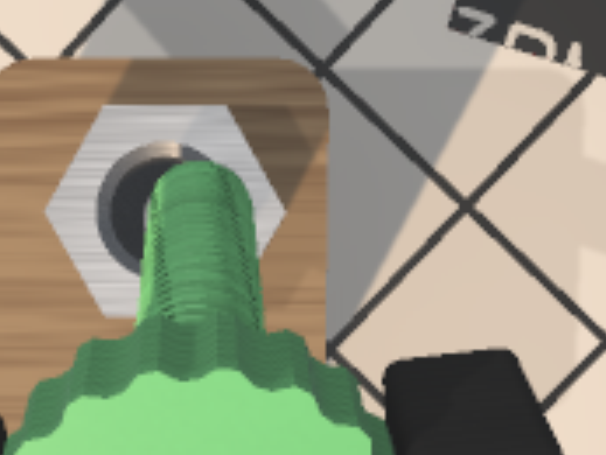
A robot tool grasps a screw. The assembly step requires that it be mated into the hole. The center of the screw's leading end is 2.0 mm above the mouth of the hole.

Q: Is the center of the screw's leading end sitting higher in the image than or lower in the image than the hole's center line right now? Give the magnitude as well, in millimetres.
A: 0 mm

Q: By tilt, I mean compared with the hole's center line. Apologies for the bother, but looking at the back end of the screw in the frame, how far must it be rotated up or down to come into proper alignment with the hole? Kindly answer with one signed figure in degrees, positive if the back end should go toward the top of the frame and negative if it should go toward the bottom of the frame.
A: +20°

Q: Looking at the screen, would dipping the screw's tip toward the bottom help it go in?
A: Yes

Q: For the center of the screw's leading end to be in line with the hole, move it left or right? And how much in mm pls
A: Left, 4 mm

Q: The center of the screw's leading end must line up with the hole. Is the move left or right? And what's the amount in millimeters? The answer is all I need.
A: Left, 4 mm

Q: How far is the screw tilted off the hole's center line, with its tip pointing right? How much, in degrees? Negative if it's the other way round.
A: -3

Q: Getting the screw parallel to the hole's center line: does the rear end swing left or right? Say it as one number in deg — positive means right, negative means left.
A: -3

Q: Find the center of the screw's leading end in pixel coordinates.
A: (201, 208)

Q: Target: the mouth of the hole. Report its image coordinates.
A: (164, 211)

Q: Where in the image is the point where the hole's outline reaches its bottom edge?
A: (164, 267)

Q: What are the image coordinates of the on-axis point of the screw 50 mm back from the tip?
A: (199, 407)

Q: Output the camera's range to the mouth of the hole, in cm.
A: 16.2 cm

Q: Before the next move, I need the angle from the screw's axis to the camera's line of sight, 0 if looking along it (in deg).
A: 19°

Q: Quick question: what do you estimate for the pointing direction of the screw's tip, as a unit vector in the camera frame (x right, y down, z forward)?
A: [0.00, -0.45, 0.89]

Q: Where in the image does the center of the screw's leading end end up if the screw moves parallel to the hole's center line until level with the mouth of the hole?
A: (201, 209)

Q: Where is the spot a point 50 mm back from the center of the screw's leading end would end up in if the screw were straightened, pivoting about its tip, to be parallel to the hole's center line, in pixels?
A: (169, 189)
